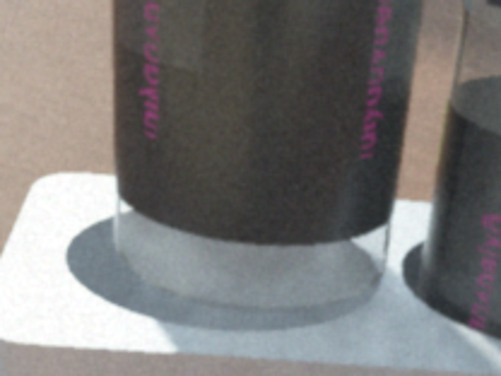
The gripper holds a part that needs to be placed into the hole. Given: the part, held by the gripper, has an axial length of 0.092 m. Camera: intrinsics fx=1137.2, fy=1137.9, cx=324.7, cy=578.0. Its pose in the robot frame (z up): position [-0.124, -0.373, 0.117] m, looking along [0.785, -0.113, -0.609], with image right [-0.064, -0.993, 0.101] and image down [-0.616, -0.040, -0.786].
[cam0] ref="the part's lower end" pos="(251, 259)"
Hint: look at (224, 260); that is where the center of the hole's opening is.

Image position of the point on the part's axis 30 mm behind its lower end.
(263, 79)
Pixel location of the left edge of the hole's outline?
(65, 247)
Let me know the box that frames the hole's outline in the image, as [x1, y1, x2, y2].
[64, 203, 380, 331]
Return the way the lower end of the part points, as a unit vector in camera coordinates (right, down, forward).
[-0.10, 0.79, 0.61]
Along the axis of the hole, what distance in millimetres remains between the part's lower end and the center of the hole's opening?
0.1 mm
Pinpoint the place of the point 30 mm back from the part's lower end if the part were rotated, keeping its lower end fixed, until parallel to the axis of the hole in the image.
(263, 79)
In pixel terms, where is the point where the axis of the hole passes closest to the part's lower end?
(224, 260)
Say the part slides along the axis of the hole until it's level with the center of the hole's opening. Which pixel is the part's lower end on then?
(251, 260)
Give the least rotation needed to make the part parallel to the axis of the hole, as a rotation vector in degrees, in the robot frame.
[0, 0, 0]
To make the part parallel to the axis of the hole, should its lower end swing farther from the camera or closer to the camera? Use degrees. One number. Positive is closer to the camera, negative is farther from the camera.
0
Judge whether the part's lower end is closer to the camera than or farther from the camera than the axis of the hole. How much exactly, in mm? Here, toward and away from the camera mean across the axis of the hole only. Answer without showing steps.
farther, 1.4 mm
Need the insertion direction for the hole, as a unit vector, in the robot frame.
[0.00, 0.00, -1.00]
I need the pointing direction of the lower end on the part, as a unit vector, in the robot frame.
[0.00, 0.00, -1.00]
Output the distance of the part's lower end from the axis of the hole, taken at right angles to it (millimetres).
4.9 mm
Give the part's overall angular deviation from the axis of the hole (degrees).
0°
